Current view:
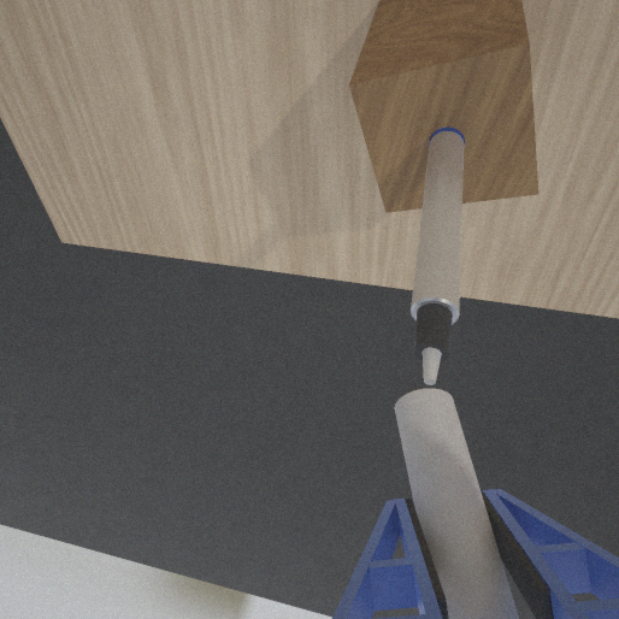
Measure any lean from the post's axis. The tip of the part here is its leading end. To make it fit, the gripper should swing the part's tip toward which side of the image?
Right

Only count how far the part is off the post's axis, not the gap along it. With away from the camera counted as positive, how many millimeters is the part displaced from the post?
1.7 mm

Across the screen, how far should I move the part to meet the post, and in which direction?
1.0 mm to the right
